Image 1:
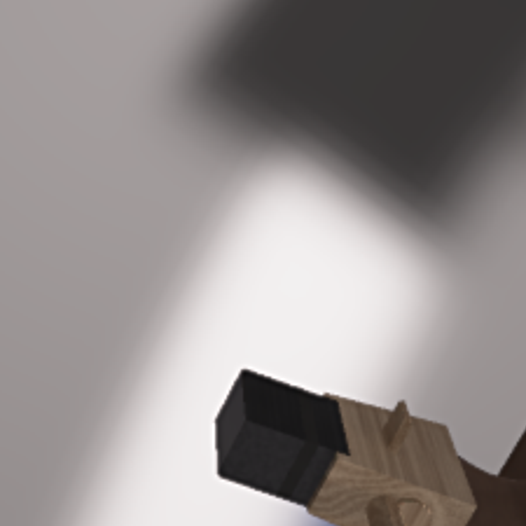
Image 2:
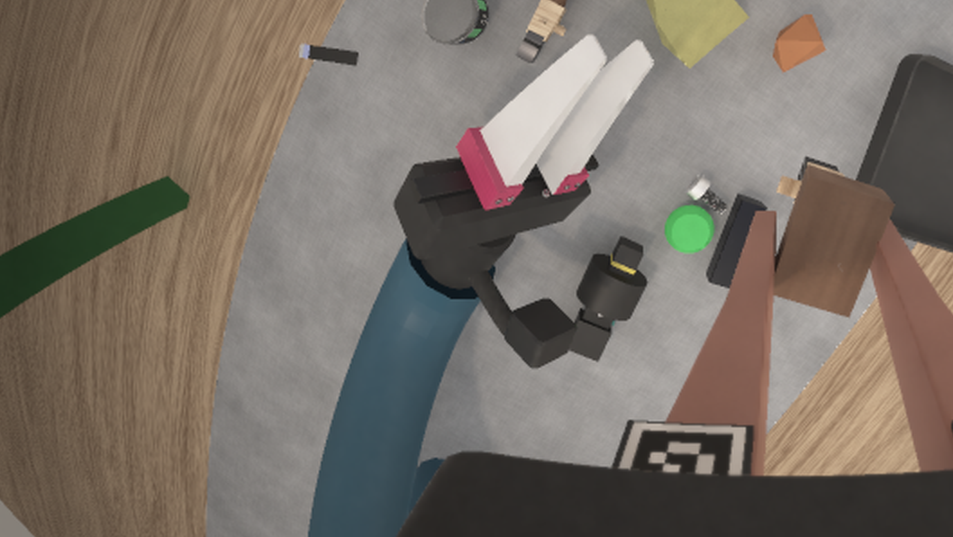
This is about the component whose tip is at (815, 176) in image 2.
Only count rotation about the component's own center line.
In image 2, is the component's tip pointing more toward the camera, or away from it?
Away

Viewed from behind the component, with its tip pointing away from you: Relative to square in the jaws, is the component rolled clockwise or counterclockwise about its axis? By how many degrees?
Clockwise, 18°

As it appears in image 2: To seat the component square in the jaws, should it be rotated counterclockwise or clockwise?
Counterclockwise
